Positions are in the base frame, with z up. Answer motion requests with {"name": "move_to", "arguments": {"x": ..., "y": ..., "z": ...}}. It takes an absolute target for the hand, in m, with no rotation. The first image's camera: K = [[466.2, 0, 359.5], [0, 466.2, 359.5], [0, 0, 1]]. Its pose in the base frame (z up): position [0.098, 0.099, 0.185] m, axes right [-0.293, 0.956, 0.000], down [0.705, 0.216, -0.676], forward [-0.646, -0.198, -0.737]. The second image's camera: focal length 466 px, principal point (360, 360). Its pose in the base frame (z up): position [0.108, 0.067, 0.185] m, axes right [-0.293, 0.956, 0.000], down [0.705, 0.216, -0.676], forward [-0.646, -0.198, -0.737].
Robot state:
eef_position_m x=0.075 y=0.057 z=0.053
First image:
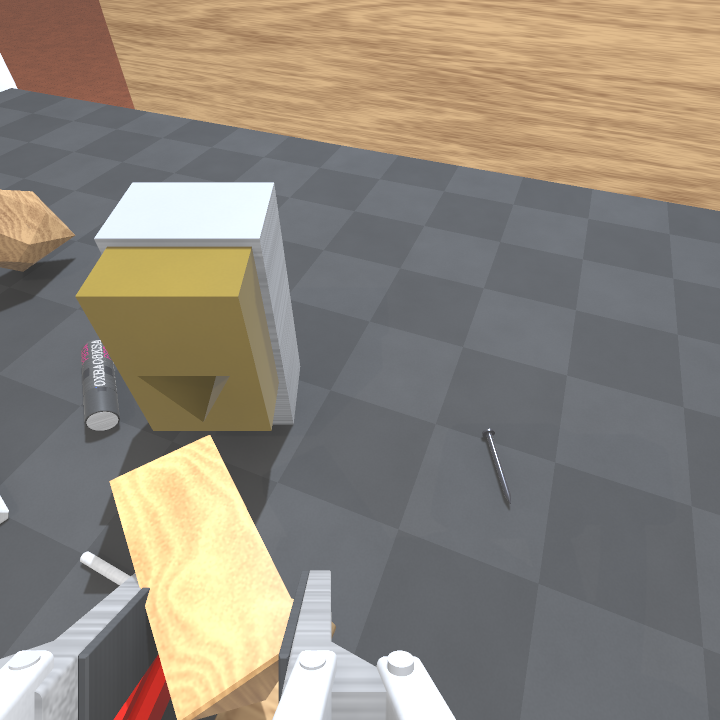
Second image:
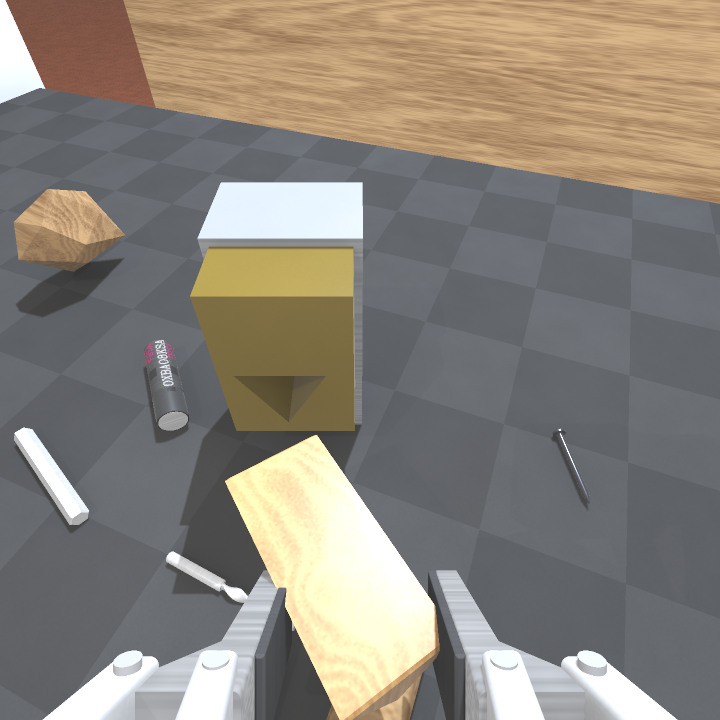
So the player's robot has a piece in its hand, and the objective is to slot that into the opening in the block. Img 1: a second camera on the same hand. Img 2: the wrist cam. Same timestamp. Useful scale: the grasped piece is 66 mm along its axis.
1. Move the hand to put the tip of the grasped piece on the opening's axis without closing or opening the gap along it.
{"name": "move_to", "arguments": {"x": 0.075, "y": 0.056, "z": 0.053}}
